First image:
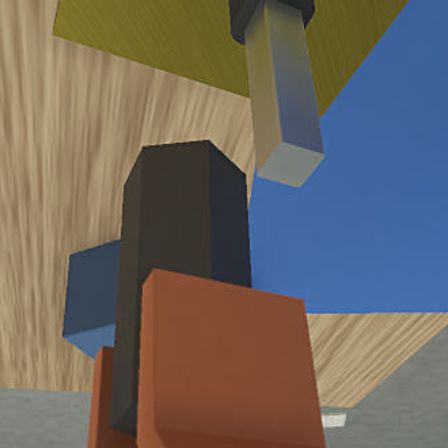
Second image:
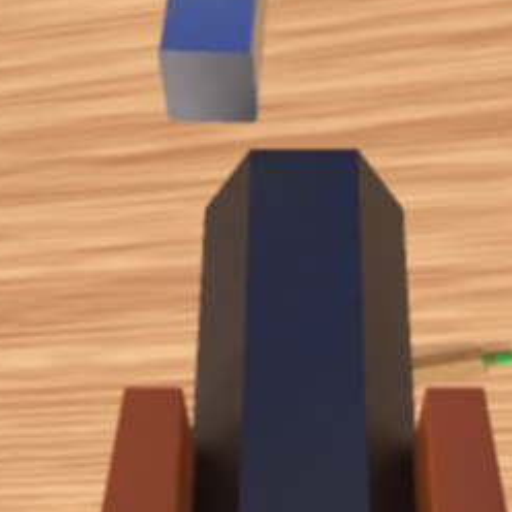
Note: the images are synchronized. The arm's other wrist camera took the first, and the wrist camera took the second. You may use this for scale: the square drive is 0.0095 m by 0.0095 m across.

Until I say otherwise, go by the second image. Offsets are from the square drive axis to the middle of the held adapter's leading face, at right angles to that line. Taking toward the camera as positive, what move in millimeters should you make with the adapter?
16.3 mm
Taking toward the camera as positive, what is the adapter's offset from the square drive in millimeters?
-16.3 mm
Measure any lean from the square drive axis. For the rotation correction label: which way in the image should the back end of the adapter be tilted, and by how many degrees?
Left, 3°
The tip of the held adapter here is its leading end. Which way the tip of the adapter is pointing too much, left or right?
It points too much to the left.
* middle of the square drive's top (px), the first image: [290, 165]
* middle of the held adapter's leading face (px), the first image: [184, 179]
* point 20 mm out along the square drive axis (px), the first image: [301, 254]
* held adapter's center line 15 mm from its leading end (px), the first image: [183, 246]
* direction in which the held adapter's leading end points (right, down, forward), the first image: [0.00, -0.90, 0.44]
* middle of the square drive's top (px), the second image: [209, 88]
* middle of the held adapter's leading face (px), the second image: [304, 206]
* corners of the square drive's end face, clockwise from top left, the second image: [156, 50], [253, 53], [257, 123], [168, 120]
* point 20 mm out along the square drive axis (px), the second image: [190, 248]
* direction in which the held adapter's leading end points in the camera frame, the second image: [0.00, -0.90, 0.44]
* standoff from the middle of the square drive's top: 0.7 mm
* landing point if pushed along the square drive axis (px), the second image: [304, 202]
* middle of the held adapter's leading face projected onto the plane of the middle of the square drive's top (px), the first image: [184, 176]
